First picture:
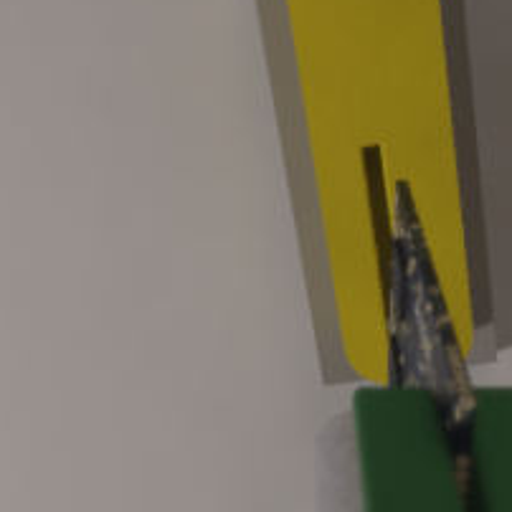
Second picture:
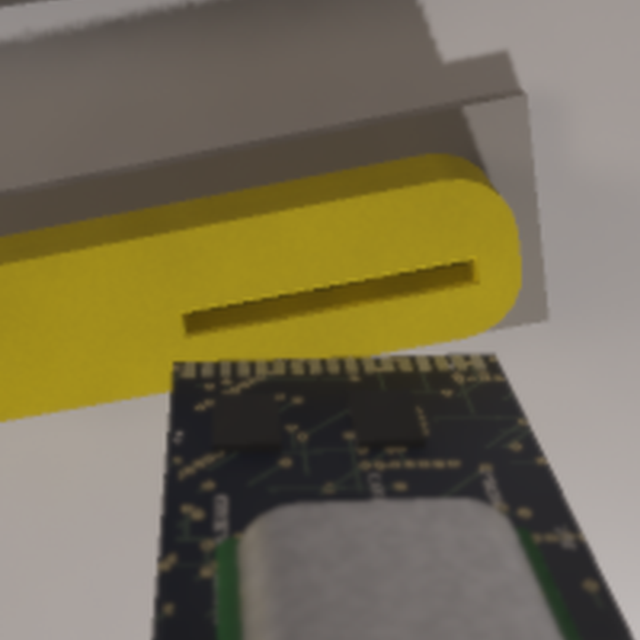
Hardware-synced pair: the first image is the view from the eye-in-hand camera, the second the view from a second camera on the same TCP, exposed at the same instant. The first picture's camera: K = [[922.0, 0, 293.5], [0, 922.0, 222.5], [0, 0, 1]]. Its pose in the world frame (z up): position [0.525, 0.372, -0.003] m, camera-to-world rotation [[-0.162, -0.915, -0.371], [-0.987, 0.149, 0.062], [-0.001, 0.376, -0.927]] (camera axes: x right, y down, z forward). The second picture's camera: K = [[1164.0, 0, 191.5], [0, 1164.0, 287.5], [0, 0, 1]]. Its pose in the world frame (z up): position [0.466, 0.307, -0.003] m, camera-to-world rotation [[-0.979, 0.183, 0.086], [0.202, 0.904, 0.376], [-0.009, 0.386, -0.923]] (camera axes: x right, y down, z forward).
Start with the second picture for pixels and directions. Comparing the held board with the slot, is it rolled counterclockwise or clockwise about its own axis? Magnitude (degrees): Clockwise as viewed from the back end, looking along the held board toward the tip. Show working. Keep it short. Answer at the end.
Across its tip, its midline runs from [173, 367] to [494, 358]
Matched to the slot, that would run from [176, 390] to [493, 335]
So it's rolled about 9° clockwise
=> Clockwise, 9°
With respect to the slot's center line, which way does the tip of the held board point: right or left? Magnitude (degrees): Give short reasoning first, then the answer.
Tip at [333, 363]
20 mm back along its center line: [351, 456]
If it were straight, that would be at [354, 454]
The difference has a component of 2.9 px left
At about 10.29 px/mm, that's 2.9 / 10.29 = 0.3 mm
Its back end leans asin(0.3 / 20) = 1° that way, so its tip points right
=> Right, 1°
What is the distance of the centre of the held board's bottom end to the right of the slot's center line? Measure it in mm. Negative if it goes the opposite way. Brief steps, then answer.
Tip at [333, 363], slot at [328, 298]
Gap along the axis ≈ 17.9 mm
Pushed straight in, it lands at [318, 300]
Its miss has a component of 9.8 px left
Scale that way ≈ 7.88 px/mm
Offset = 9.8 / 7.88 = 1.2 mm
=> -1.2
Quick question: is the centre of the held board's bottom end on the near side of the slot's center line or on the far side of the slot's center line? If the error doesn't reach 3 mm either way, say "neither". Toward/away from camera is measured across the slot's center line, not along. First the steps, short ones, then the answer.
The second picture: tip at [333, 363], slot at [328, 298]
The first picture: tip at [396, 299], slot at [386, 255]
Let g be the gap along the axis, d the offset away from the second picture's camera, and s the offset to the right in the second picture
s ≈ -1.2 mm
In the second picture it looks 7.3 mm out along the axis: 0.41 g + 0.91 d + 0.01 s = 7.3
In the first picture it looks 0.0 mm across the axis (right is positive): -1.0 d - 0.02 s = 0.0
Solving: g = 17.8 mm, d = 0.0 mm
=> neither
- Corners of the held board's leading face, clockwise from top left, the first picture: [395, 179], [407, 179], [396, 407], [385, 407]
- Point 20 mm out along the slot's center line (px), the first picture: [399, 313]
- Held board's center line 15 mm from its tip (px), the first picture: [406, 350]
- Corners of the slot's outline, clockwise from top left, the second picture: [181, 314], [474, 260], [477, 281], [185, 334]
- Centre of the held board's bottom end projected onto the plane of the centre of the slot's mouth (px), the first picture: [384, 249]
